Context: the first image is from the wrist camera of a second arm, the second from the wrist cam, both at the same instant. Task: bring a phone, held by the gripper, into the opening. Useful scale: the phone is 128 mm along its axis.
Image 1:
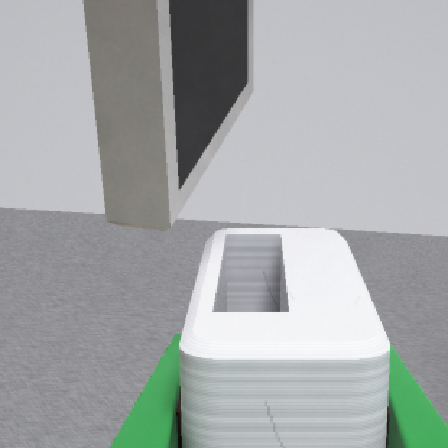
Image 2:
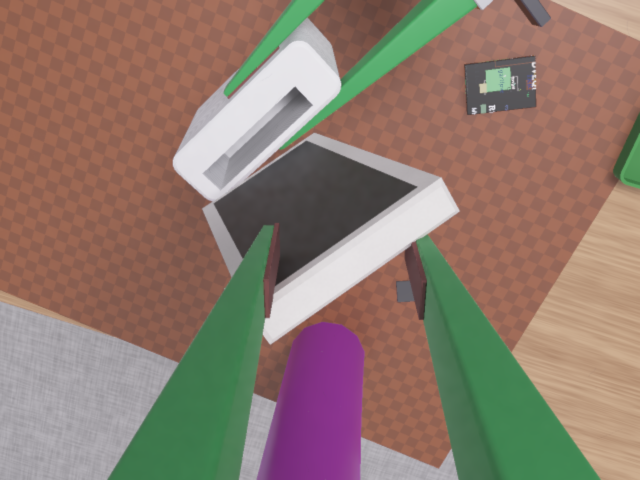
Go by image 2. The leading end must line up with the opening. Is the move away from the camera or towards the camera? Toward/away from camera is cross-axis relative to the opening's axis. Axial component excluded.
towards

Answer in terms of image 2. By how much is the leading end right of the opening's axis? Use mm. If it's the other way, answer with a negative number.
6.0

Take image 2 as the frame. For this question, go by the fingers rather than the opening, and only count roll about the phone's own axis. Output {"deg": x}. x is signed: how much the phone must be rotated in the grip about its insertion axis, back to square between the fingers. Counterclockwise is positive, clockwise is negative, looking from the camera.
{"deg": -32}

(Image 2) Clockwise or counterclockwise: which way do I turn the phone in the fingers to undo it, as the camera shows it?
clockwise

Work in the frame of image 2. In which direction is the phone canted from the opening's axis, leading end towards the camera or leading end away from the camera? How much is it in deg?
away, 15°

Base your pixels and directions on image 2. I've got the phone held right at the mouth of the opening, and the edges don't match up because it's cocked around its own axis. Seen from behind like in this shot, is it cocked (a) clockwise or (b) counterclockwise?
a

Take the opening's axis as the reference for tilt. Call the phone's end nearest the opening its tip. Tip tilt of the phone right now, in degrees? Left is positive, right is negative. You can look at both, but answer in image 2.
+11°
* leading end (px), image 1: [190, 154]
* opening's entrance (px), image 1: [252, 266]
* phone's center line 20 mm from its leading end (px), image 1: [185, 41]
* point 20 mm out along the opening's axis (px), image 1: [252, 152]
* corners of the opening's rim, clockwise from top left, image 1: [225, 234], [281, 234], [289, 312], [212, 312]
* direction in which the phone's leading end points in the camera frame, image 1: [0.00, 0.80, 0.59]
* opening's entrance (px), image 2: [256, 140]
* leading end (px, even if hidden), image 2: [264, 179]
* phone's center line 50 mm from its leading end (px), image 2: [289, 201]
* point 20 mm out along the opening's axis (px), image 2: [253, 155]
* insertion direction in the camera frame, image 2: [-0.03, -0.46, 0.89]
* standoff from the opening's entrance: 19.2 mm
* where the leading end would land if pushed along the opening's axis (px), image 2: [266, 163]
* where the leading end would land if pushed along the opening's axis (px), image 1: [192, 260]
